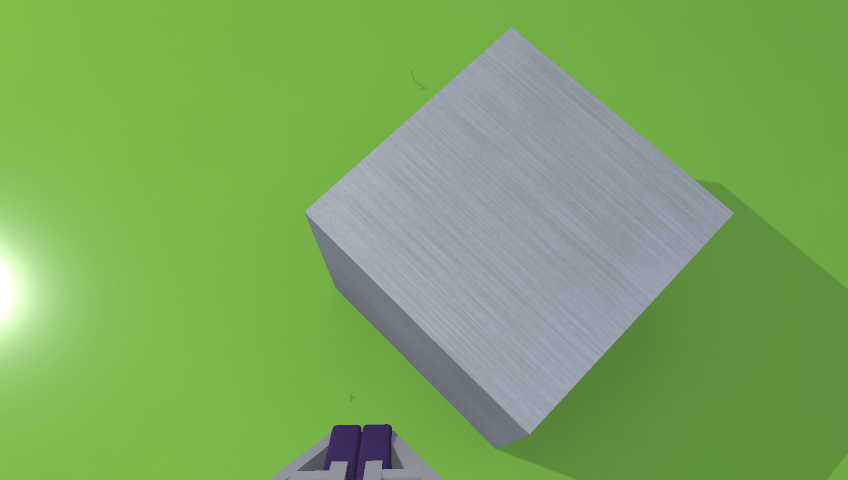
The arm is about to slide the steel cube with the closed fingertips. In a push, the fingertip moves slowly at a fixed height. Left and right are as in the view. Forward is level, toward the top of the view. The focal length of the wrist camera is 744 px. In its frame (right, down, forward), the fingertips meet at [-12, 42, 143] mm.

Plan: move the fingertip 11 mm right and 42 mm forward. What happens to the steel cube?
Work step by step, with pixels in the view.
The push goes from [363, 459] to [422, 250].
In the view, it goes mostly up.
The center of mass is at [502, 256]. Projected to the push's height, it's at [509, 238].
The push's line passes left of the center of mass.
Pushing up, left of the center of mass, turns it clockwise.
Answer: It slides, and turns clockwise by about 15° (seen from above).
